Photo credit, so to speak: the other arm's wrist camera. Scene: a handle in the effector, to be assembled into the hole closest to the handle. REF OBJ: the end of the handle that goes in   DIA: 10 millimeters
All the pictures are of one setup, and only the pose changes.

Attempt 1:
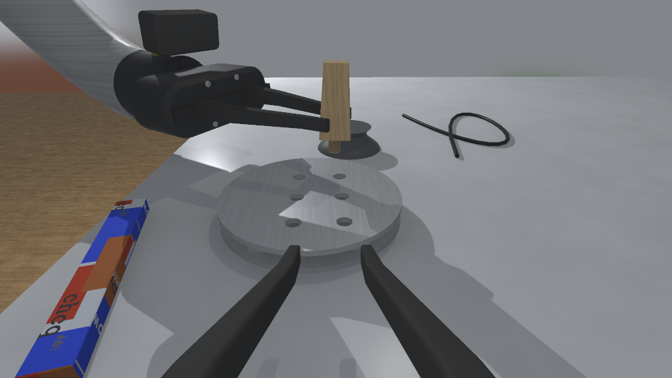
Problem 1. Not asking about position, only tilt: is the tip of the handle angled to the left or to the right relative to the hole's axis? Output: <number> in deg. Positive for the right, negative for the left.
-1
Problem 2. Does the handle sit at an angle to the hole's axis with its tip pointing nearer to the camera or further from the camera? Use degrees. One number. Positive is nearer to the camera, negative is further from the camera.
+2
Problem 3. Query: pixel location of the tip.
[334, 151]

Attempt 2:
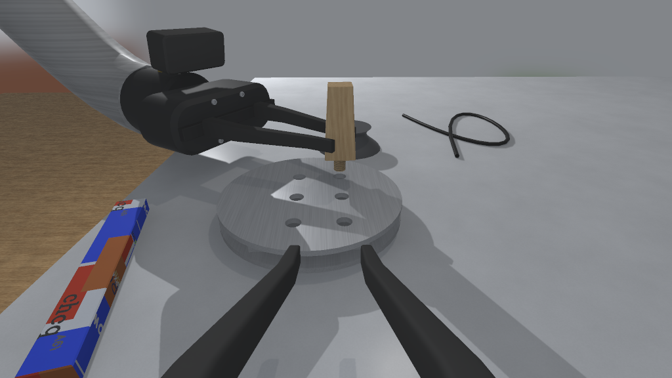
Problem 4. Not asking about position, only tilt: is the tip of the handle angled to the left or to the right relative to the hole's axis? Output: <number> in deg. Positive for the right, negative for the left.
0
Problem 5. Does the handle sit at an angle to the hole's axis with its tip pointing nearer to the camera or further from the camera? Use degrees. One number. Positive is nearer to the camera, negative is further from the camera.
0
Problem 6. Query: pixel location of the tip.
[339, 169]

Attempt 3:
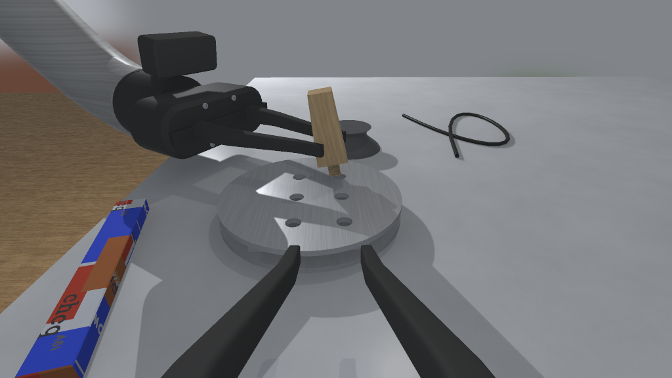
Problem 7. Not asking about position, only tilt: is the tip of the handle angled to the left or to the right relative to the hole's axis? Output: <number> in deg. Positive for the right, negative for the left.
+10
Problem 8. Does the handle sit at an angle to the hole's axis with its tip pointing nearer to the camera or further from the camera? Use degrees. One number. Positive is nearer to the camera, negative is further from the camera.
+1
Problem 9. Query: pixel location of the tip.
[335, 173]

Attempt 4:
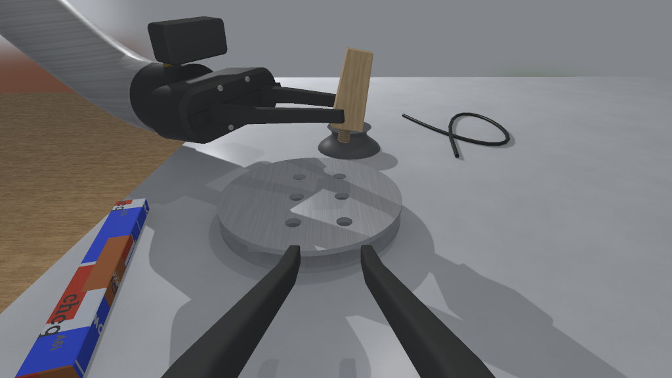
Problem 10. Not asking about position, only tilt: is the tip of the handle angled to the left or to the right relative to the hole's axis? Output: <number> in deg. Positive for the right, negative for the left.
-9
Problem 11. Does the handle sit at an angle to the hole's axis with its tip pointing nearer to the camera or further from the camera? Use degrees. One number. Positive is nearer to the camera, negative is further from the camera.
+2
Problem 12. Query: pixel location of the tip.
[343, 140]

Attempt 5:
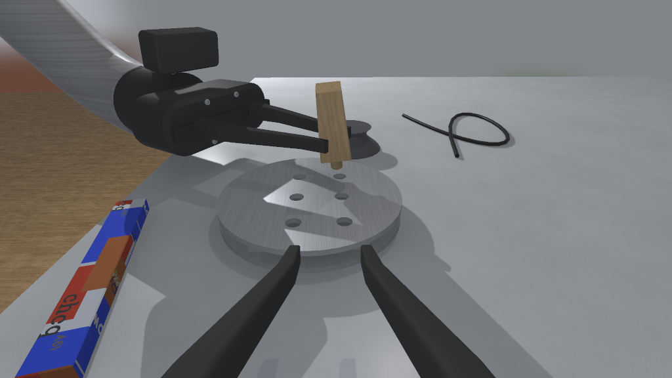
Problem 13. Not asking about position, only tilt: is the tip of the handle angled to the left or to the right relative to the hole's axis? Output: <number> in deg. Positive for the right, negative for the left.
+5
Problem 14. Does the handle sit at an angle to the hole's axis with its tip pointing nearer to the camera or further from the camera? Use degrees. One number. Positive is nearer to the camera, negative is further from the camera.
-11
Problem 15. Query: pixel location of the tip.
[336, 166]

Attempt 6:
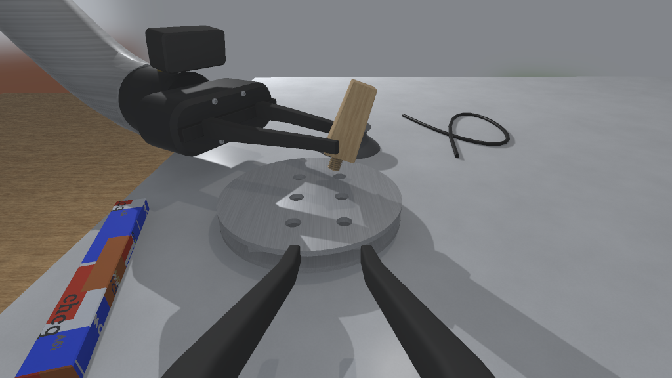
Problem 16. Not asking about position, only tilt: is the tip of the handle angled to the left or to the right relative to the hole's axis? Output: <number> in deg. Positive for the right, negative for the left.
-19
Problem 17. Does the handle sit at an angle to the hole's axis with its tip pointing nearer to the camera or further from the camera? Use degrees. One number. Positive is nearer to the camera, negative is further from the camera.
+4
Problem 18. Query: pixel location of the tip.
[333, 168]

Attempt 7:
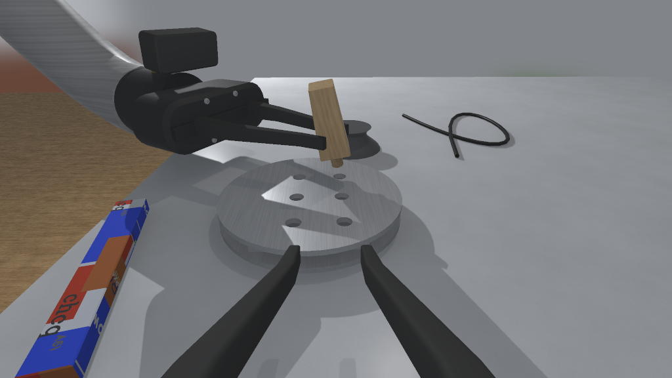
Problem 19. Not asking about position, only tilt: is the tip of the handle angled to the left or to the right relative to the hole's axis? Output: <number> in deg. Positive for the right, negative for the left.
+10
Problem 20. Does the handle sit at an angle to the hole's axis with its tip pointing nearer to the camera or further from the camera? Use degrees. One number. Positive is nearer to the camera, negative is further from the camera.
-8
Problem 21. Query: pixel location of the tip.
[337, 164]

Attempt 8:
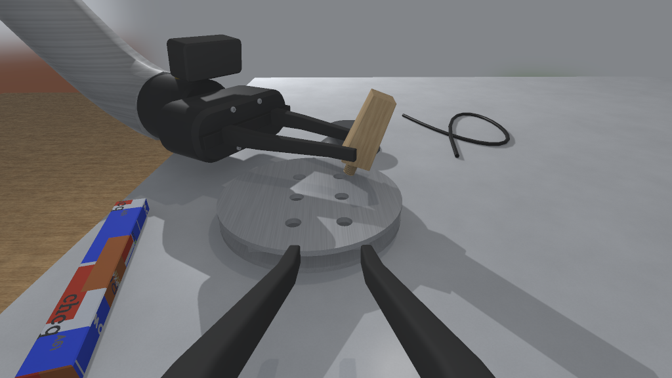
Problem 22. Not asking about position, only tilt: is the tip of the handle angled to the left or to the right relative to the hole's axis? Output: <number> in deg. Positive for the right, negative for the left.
-21
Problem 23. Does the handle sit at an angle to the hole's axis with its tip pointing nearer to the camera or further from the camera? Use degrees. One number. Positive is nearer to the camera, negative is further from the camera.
-4
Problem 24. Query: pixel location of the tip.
[348, 172]
